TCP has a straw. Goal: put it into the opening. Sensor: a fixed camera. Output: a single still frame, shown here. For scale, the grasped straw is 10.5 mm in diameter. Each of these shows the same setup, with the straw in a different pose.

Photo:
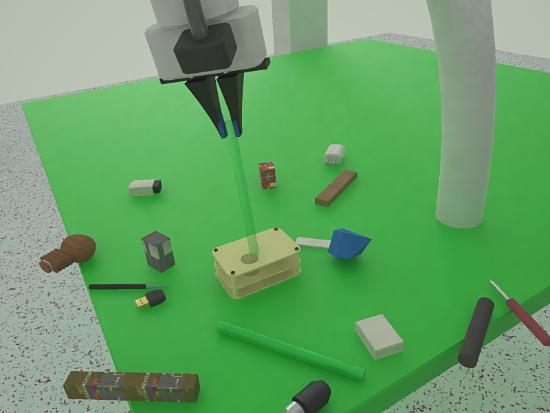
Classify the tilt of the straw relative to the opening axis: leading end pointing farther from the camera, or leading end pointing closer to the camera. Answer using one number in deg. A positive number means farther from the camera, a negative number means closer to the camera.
-18
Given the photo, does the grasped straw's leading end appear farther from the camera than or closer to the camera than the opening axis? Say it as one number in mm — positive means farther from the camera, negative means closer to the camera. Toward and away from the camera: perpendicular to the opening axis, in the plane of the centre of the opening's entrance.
5.5
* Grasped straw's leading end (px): [254, 253]

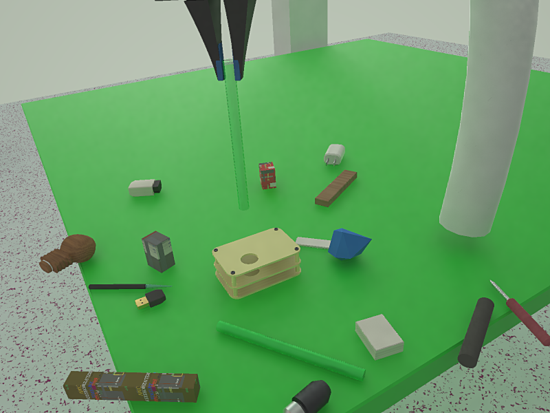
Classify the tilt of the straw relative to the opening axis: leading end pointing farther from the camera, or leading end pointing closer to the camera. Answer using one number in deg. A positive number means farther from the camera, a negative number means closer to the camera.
0
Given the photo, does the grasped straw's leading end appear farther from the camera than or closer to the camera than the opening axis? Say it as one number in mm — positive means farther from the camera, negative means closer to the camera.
0.0
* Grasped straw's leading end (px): [244, 207]

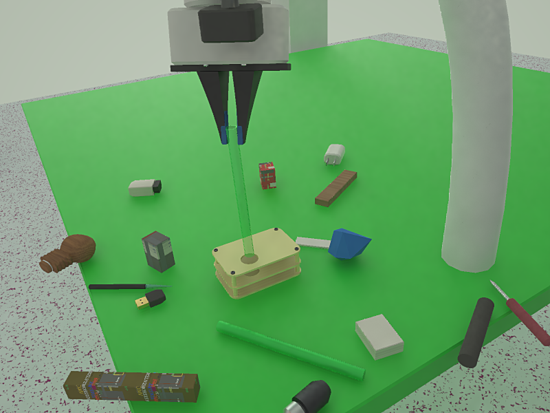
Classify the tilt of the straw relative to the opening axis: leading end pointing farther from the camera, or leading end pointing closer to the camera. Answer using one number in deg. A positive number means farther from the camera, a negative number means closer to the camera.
0
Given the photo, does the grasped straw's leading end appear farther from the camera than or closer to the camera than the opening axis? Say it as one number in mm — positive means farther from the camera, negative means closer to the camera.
2.0
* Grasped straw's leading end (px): [249, 254]

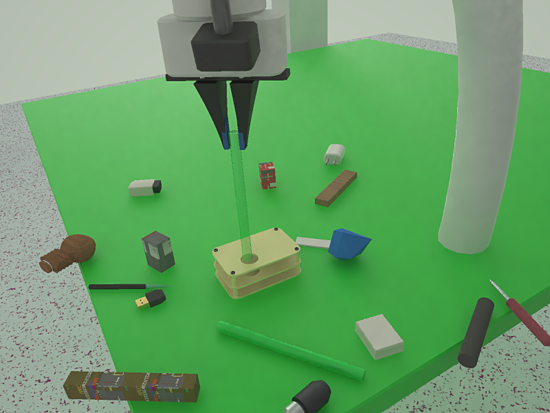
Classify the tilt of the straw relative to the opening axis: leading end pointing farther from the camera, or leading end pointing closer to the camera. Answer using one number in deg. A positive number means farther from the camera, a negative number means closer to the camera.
0
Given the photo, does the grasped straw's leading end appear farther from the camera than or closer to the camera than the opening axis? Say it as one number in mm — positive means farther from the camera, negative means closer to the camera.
-0.7
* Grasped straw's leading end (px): [247, 259]

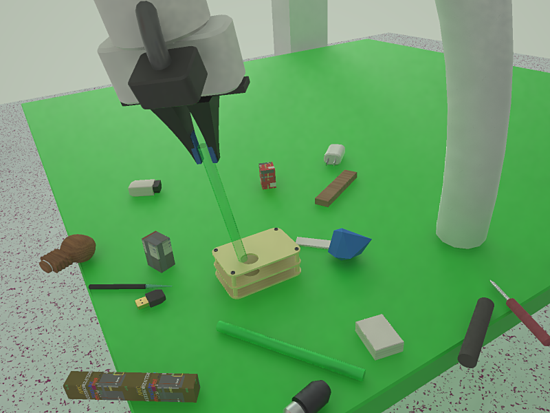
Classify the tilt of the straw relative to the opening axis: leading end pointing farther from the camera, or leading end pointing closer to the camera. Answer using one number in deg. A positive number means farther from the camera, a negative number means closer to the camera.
8
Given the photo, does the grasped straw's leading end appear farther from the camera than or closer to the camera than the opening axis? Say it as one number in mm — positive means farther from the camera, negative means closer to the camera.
-1.2
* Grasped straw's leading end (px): [243, 259]

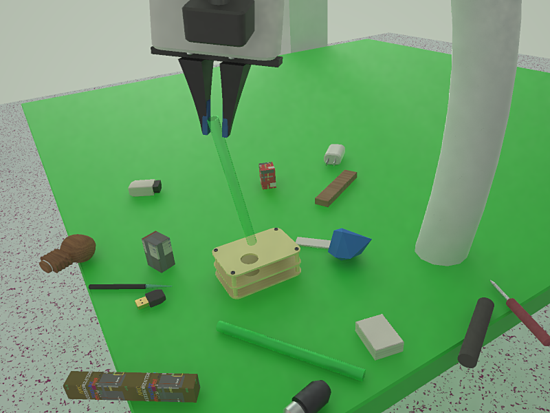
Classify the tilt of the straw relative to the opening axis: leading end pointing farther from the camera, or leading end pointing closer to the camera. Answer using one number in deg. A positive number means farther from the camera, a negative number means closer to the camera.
6
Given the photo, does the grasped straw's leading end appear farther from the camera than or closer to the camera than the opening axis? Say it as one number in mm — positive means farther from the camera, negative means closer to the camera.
-1.2
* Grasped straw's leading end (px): [252, 242]

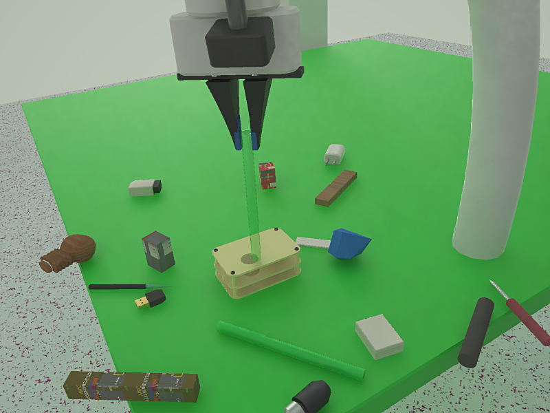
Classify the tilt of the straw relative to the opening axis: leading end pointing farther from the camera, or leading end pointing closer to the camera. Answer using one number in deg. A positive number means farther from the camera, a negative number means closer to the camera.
2
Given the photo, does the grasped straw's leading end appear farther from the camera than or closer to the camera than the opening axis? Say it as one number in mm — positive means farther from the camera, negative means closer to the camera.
-4.8
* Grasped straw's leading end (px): [256, 258]

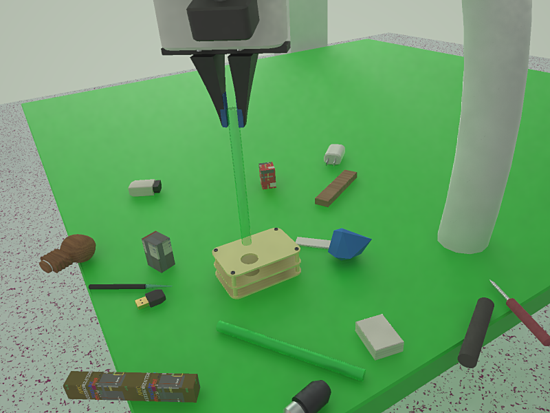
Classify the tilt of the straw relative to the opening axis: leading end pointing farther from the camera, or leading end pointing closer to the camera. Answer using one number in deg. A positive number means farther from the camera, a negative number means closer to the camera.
0
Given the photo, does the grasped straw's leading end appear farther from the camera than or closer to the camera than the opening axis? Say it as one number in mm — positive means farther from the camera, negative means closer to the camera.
-2.5
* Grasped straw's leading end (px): [246, 242]
